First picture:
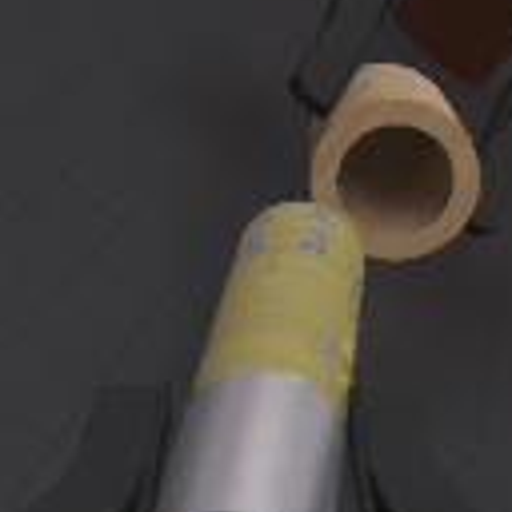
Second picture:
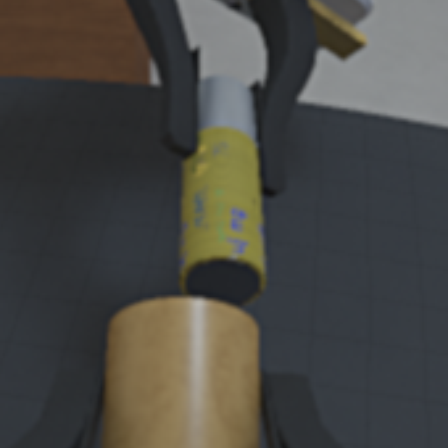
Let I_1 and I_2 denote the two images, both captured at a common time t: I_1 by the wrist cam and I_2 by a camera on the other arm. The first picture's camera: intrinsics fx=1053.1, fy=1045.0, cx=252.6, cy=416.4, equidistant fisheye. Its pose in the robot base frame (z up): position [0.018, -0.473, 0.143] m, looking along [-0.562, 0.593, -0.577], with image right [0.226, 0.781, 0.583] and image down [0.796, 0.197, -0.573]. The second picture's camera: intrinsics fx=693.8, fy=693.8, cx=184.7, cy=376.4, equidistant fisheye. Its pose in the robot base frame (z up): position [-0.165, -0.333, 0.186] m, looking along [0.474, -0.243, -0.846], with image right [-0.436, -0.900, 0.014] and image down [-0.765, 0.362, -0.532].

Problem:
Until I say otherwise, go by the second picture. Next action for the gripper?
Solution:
Swing the gripped cell's tail end 10° nearer to the camera, pivoting on its tip. Shift the gripped cell 7.6 mm to the left and 14.3 mm nearer to the camera. Then push it straight in.
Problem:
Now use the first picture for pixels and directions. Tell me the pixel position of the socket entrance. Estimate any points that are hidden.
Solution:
(395, 181)
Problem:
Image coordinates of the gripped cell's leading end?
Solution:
(301, 256)
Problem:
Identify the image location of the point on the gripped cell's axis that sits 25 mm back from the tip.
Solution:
(281, 351)
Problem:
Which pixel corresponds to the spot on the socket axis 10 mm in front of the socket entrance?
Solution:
(401, 200)
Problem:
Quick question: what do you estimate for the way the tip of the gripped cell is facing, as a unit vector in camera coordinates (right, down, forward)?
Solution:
[0.14, -0.61, 0.78]
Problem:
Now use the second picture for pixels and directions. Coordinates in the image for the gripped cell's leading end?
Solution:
(222, 284)
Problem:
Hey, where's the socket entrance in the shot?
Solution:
(183, 332)
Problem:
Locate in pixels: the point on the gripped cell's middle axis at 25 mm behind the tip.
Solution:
(221, 201)
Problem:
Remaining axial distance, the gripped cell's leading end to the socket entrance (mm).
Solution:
18.0 mm
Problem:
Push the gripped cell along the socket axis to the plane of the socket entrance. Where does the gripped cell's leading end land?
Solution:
(222, 363)
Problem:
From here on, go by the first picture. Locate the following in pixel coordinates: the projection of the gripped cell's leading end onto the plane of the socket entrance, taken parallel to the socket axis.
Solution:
(301, 216)
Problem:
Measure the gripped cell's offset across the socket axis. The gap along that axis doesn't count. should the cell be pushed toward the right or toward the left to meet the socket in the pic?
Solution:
toward the right
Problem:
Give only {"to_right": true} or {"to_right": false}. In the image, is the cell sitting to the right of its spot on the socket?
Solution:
{"to_right": false}
